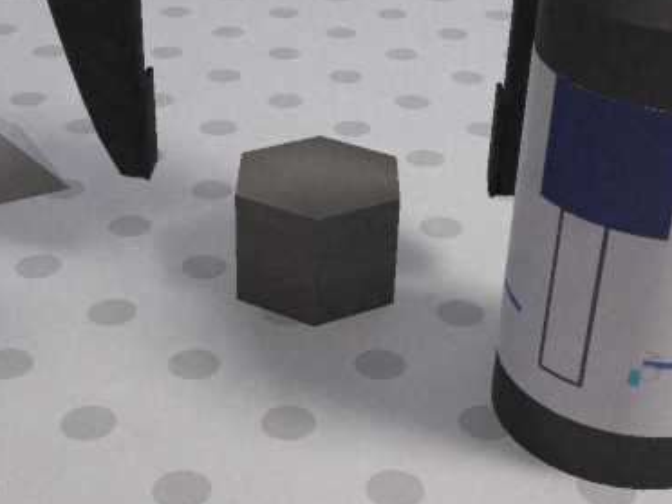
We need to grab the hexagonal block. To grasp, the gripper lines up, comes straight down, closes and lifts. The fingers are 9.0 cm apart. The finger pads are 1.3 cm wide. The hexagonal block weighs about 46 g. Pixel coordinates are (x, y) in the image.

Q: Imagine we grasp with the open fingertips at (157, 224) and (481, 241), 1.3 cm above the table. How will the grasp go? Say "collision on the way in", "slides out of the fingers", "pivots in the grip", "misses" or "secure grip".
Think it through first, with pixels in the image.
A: Way in: clear.
The fingers overlap it by 1.9 cm from their tips.
Width at the pads: 4.2 cm
Once gripped, the pads press on it head-on.
Weight: about 46 g
Center of mass: (317, 227), 0.3 cm horizontally from the middle of where it's gripped
The pads can hold that.
Answer: secure grip
